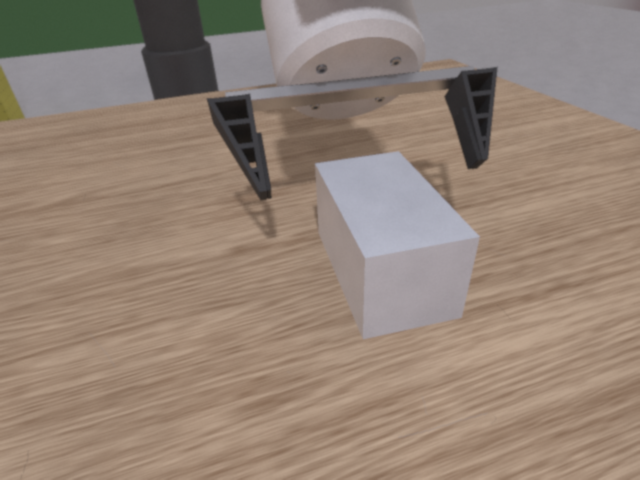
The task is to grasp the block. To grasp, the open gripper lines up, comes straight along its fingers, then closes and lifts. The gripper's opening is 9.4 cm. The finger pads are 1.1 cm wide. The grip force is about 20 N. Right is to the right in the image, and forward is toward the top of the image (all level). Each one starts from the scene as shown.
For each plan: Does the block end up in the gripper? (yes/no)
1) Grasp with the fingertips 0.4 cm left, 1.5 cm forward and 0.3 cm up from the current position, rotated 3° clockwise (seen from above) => no
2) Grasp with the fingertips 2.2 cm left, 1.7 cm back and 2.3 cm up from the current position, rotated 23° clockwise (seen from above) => no
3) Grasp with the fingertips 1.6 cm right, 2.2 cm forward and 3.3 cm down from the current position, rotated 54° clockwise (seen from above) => no
